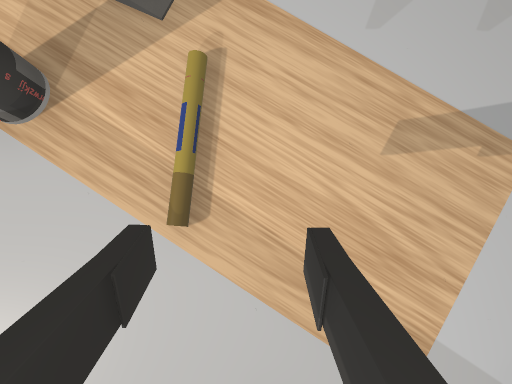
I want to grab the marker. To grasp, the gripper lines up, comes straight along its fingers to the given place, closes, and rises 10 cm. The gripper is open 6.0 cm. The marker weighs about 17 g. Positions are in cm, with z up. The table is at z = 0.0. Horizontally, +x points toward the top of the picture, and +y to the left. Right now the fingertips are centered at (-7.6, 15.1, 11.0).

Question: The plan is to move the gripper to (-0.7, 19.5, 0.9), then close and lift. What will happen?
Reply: It's held firmly, and lifts cleanly.

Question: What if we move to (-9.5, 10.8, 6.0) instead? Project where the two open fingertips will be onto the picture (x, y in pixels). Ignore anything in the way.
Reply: (260, 276) and (366, 277)

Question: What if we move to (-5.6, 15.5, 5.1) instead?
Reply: (183, 208) and (280, 210)
